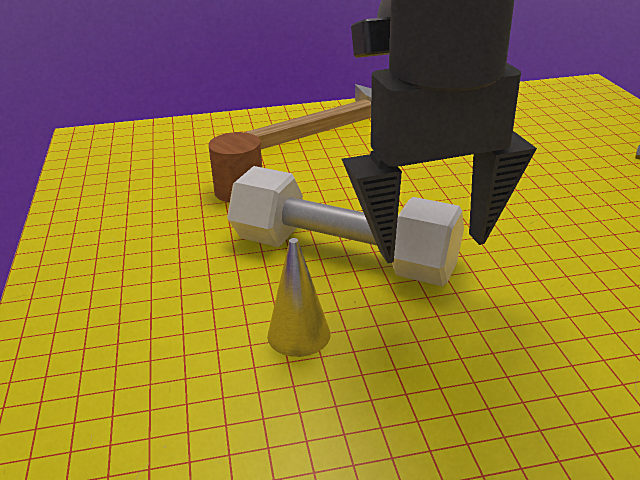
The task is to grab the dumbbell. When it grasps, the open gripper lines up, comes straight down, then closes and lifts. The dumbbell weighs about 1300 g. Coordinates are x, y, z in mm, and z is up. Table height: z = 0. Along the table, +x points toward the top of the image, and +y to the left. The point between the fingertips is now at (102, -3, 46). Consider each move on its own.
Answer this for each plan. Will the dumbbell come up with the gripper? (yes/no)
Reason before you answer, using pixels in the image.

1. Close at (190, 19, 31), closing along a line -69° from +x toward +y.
Open fingertips: (354, 212) and (425, 196)
Their height above the table: 31 mm
Way in: a finger hits the dumbbell at (353, 210).
Answer: no

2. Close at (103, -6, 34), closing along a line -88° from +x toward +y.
Open fingertips: (390, 261) and (481, 258)
Their height above the table: 34 mm
Way in: clear.
The fingers overlap it by 9 mm from their tips.
They meet a corner or a slope.
That's too steep for friction to hold.
Answer: no
